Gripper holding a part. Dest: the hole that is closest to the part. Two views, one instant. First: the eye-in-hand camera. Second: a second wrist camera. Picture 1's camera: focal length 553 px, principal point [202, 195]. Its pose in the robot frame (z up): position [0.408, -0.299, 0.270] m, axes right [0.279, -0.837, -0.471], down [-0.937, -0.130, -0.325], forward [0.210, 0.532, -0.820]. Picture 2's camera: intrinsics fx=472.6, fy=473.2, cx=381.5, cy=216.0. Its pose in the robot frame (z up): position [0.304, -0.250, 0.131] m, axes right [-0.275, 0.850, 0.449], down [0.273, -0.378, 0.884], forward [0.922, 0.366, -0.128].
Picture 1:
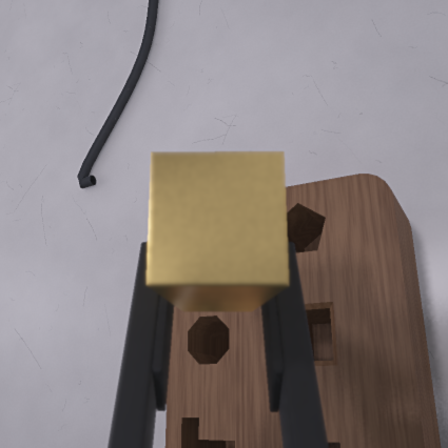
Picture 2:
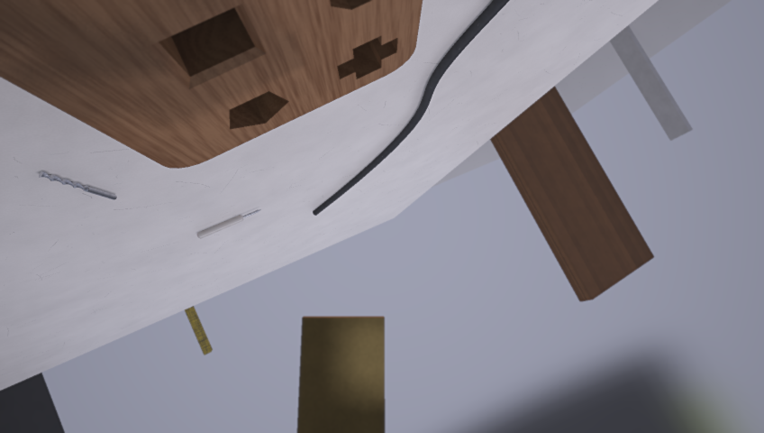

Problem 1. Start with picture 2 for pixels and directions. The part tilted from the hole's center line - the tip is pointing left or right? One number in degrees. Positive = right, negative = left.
27
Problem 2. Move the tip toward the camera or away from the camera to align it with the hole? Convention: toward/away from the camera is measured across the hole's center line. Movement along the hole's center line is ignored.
Toward
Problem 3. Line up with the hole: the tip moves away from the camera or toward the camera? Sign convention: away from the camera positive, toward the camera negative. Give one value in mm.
-6.9
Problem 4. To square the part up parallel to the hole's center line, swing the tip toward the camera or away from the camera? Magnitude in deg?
Toward, 5 degrees
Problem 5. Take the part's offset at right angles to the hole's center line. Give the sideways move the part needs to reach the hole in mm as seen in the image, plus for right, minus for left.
-1.0 mm
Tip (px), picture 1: [217, 277]
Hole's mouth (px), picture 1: [305, 334]
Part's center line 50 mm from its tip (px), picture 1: [217, 250]
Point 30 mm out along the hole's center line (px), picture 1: [277, 324]
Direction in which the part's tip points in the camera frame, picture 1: [0.03, 0.25, 0.97]
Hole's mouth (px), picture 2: [213, 50]
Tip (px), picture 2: [346, 318]
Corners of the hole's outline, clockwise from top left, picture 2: [159, 47], [236, 12], [258, 52], [193, 83]
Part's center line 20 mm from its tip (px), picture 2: [344, 405]
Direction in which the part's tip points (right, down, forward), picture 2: [0.00, -0.96, 0.26]
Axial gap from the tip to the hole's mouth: 74.5 mm
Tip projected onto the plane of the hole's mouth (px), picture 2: [223, 62]
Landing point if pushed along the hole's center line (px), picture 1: [303, 316]
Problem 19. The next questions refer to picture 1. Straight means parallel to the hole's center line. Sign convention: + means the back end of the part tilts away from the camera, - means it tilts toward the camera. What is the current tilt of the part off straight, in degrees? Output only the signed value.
-27
